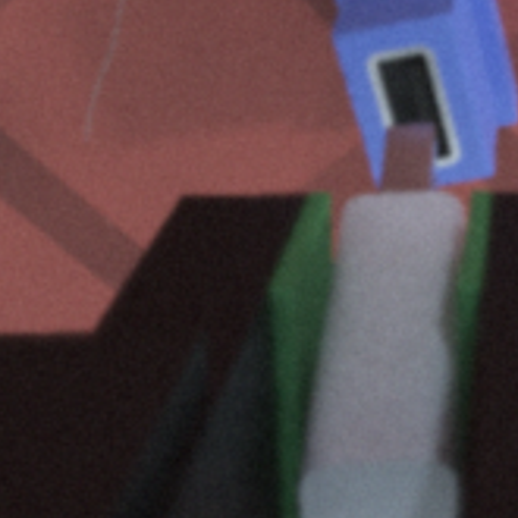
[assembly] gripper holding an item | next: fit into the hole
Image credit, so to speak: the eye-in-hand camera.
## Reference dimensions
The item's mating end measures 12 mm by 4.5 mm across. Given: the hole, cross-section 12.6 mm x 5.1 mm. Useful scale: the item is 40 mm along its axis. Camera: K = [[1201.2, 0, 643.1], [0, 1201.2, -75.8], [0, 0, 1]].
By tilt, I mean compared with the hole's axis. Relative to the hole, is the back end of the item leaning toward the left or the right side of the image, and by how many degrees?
Toward the right side, 3 degrees
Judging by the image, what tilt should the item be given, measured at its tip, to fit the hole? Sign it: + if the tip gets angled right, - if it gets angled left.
3°
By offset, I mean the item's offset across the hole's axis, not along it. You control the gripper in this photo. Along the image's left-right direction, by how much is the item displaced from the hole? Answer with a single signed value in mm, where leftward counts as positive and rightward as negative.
-0.9 mm
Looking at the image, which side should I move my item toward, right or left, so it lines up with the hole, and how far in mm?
Left, 0.9 mm
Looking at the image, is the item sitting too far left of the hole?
No
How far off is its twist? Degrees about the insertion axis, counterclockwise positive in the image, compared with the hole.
-11
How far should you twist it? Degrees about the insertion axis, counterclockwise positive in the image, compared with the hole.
+11
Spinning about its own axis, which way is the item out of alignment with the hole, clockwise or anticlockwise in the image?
It's out clockwise.
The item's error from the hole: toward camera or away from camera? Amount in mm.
Away from camera, 2.6 mm.
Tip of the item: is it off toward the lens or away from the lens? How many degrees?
Toward the lens, 2°
